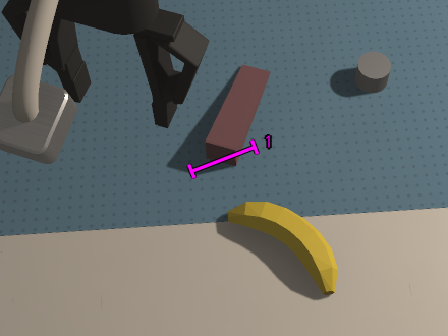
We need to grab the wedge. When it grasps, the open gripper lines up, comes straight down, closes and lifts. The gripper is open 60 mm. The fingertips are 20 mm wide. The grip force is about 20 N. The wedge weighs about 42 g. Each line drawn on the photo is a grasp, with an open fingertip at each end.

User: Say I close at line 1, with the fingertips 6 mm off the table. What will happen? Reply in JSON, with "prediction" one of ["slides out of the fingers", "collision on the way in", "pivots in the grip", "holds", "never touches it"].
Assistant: {"prediction": "slides out of the fingers"}
